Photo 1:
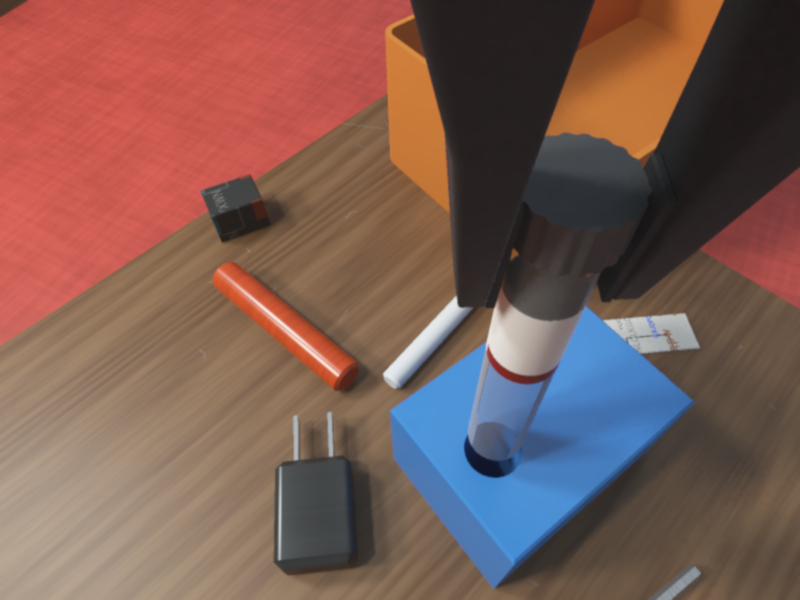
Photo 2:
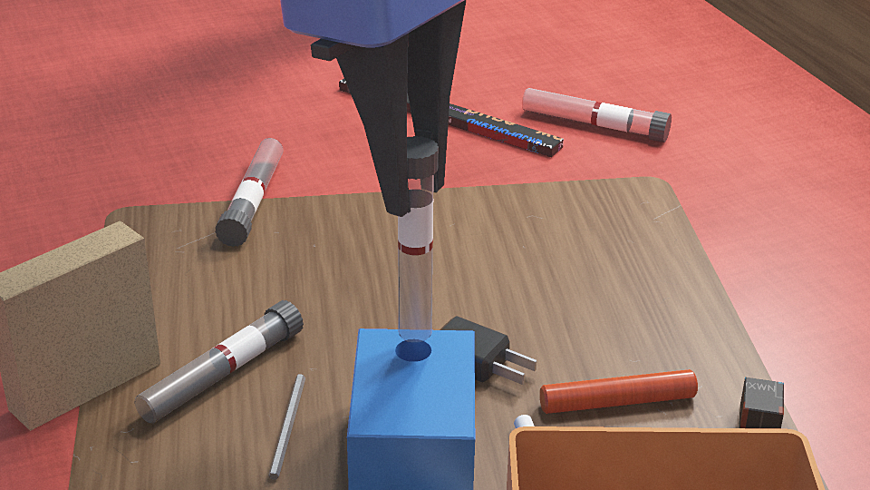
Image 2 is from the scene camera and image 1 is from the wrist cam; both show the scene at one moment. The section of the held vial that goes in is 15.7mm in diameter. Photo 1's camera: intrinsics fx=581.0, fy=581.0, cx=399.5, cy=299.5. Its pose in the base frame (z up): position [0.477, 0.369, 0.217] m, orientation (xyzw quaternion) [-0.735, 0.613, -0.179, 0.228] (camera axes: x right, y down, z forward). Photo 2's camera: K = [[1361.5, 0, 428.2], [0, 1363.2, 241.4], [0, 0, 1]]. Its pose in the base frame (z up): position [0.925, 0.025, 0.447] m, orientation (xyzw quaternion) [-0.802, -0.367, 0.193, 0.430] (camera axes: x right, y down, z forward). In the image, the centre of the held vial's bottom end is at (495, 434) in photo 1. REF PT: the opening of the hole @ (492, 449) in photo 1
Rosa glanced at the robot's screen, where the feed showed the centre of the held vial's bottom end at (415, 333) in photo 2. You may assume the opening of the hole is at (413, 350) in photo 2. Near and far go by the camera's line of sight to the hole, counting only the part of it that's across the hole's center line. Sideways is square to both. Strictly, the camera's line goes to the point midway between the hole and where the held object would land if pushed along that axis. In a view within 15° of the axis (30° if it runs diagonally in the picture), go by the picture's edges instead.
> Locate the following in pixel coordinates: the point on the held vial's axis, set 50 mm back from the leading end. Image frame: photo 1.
(523, 350)
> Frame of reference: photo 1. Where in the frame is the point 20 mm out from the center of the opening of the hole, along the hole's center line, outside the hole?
(501, 423)
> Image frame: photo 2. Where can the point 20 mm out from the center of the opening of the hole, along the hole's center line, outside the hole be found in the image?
(413, 316)
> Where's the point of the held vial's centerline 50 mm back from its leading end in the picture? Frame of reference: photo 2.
(415, 244)
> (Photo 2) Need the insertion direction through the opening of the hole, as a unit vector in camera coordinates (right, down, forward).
[-0.01, 0.83, 0.56]
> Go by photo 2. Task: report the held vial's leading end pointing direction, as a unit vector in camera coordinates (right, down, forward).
[-0.01, 0.83, 0.56]
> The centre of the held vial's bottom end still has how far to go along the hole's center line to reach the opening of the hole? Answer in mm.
10.1 mm
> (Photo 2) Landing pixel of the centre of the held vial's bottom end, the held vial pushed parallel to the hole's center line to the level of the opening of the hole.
(415, 350)
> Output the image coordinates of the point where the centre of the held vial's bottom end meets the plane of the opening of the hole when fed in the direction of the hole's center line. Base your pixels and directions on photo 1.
(491, 446)
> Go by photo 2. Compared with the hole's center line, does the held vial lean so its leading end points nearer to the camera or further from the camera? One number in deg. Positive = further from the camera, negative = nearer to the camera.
0
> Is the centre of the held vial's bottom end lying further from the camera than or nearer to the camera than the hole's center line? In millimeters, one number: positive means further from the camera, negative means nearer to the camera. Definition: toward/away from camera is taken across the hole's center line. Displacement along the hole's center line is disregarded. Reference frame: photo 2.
-0.1
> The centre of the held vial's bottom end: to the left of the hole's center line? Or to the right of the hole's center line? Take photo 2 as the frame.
right
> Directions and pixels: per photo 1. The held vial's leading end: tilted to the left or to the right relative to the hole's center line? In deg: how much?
0°
